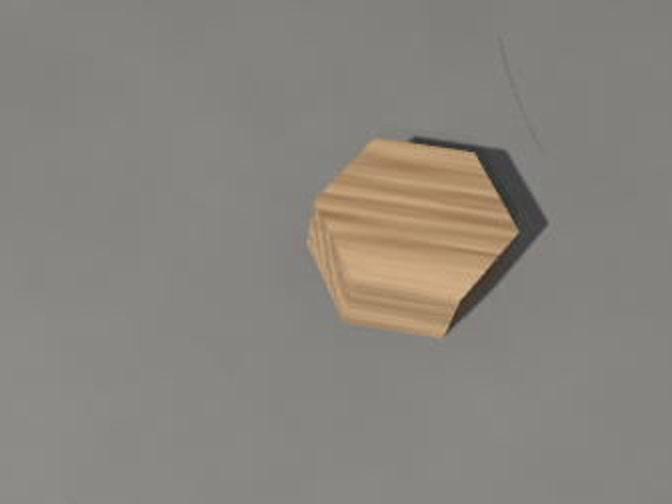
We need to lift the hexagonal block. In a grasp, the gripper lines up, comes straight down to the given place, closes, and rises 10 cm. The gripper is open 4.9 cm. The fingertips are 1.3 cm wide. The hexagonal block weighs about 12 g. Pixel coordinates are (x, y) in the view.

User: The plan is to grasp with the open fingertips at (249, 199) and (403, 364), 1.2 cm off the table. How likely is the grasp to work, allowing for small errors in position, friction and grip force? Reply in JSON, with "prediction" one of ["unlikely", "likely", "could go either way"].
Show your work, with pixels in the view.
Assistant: Way in: clear.
The fingers overlap it by 0.5 cm from their tips.
They meet a corner or a slope.
That's too steep for friction to hold.
Answer: {"prediction": "unlikely"}
